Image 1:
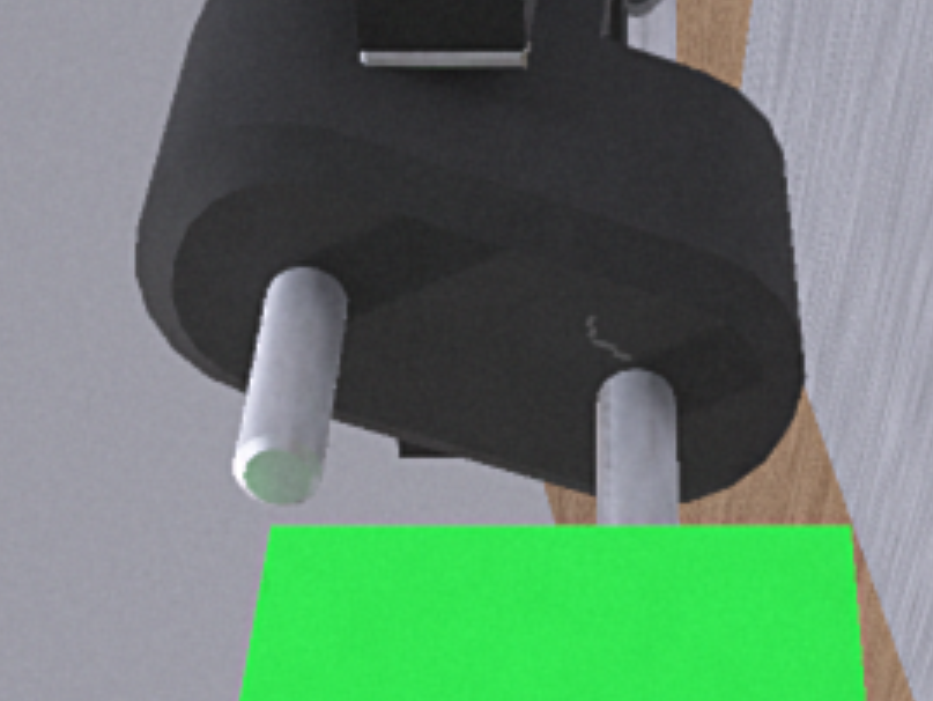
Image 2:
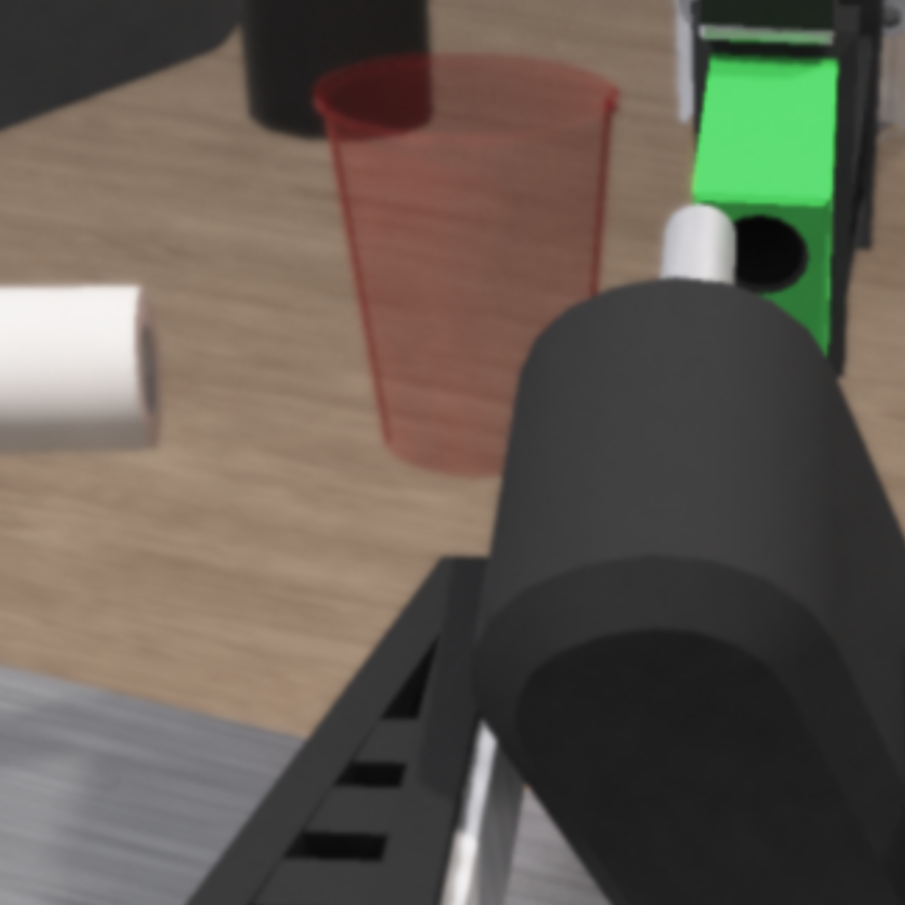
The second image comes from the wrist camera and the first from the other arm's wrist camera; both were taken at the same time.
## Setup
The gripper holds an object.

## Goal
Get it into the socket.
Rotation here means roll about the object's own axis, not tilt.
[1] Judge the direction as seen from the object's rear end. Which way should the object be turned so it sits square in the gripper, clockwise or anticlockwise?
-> clockwise
